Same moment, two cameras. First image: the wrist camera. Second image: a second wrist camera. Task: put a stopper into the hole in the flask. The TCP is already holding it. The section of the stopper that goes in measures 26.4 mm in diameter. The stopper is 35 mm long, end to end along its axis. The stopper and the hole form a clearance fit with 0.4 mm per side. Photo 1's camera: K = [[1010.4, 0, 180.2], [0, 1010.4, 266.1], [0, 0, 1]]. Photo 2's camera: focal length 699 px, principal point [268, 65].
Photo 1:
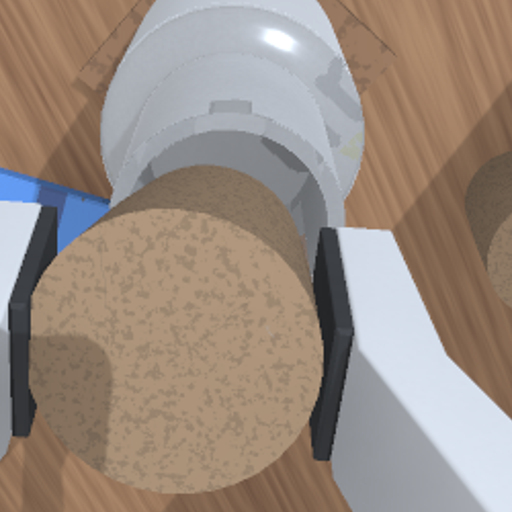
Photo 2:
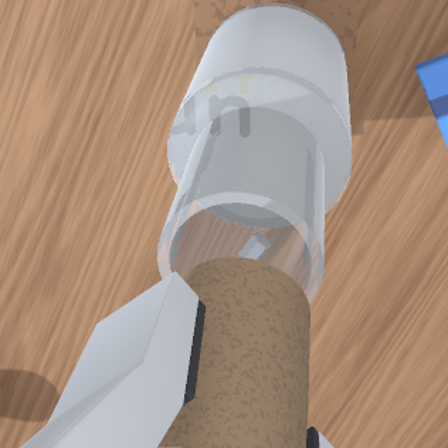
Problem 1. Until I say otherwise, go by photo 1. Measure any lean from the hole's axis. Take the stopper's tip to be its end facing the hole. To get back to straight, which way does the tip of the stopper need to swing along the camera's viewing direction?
Toward the camera
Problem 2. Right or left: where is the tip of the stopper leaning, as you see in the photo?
right
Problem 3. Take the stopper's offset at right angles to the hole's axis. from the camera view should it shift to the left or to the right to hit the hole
to the right
